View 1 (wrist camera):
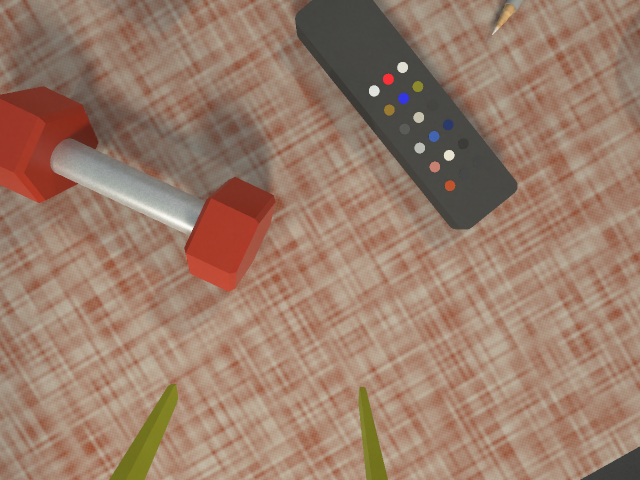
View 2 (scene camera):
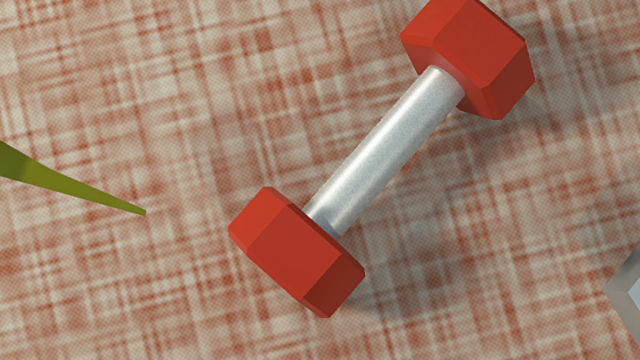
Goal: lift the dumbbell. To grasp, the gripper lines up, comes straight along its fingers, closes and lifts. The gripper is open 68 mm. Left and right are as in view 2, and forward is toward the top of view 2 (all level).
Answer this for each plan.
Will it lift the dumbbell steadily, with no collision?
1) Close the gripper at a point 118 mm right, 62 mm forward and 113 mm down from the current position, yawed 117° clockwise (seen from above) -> Yes
